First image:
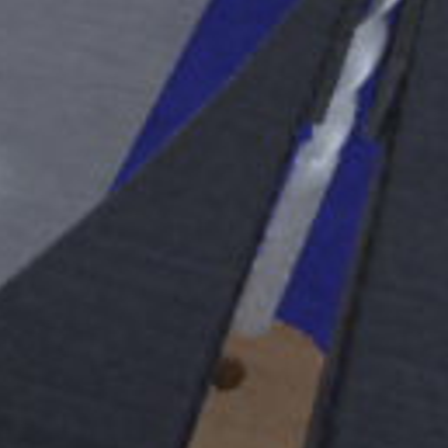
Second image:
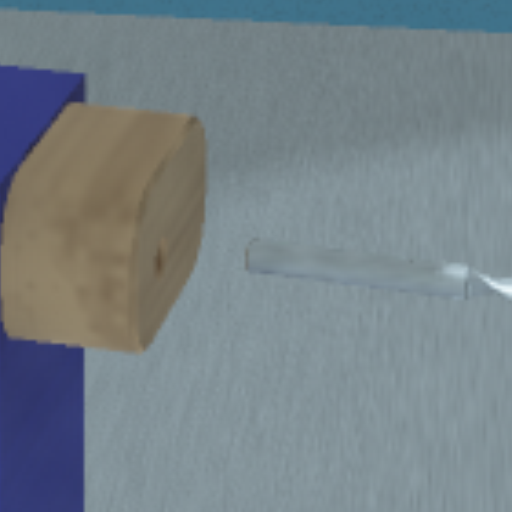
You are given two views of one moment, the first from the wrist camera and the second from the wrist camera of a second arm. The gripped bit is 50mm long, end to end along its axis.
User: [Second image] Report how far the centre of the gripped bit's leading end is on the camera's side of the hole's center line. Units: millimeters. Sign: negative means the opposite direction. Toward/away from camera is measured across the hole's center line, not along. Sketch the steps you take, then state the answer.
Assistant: The second image: leading end at (248, 254), hole at (161, 258)
The first image: leading end at (250, 324), hole at (225, 371)
Let g be the gap along the axis, d the offset away from the second image's camera, and s the offset downward in the second image
s ≈ -1.5 mm
In the second image it looks 8.6 mm out along the axis: 0.98 g + 0.22 d = 8.6
In the first image it looks 0.7 mm across the axis (right is positive): -0.91 d + 0.42 s = 0.7
Solving: g = 9.1 mm, d = -1.5 mm
So: +1.5
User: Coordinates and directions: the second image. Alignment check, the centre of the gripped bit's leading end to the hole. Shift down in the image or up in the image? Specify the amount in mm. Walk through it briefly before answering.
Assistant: Leading end at (248, 254), hole at (161, 258)
Gap along the axis ≈ 9.1 mm
Pushed straight in, it lands at (159, 244)
Its miss has a component of 14.4 px up in the image
Scale that way ≈ 9.9 px/mm
Offset = 14.4 / 9.9 = 1.5 mm
So: 1.5 mm down
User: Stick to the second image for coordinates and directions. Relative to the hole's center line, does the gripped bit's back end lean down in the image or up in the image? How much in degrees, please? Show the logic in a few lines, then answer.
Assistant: Leading end at (248, 254)
20 mm back along its center line: (445, 280)
If it were straight, that would be at (447, 278)
The difference has a component of 2.0 px down in the image
At about 10.19 px/mm, that's 2.0 / 10.19 = 0.2 mm
Its back end leans asin(0.2 / 20) = 1° that way, so its leading end points up in the image
So: 1° down
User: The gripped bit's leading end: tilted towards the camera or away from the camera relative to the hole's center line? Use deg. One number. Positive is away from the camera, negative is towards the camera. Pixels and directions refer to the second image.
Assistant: +2
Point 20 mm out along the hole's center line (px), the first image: (276, 225)
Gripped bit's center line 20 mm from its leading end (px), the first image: (312, 171)
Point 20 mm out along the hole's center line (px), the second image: (355, 282)
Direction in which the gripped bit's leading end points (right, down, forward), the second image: [-0.95, -0.11, 0.30]
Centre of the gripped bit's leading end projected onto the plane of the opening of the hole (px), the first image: (227, 389)
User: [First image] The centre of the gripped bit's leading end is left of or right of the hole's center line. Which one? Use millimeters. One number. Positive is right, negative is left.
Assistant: +0.7
